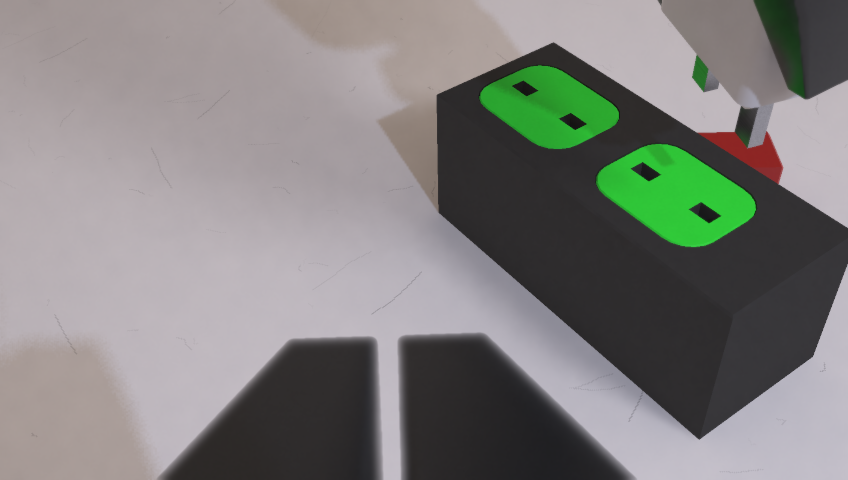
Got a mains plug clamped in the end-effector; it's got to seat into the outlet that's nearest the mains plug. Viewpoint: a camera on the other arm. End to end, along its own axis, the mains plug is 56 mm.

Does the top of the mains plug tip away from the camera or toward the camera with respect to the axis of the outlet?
toward
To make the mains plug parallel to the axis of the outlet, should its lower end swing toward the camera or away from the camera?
toward
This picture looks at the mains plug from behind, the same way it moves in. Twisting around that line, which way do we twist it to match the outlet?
Counterclockwise.
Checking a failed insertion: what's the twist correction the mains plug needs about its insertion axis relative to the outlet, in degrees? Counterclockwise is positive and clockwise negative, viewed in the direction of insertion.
19°
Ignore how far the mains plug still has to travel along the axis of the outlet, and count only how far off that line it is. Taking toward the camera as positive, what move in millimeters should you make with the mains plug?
-4 mm
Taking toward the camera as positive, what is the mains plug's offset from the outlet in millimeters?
4 mm
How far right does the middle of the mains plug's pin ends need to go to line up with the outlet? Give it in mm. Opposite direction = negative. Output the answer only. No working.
-8
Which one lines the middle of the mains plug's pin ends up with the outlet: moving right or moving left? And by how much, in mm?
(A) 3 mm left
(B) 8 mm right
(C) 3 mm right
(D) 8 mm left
D
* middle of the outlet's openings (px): (674, 191)
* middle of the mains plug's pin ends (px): (725, 111)
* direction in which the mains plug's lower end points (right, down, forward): [0.04, 0.67, 0.75]
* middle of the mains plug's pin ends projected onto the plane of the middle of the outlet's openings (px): (704, 207)
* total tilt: 5°
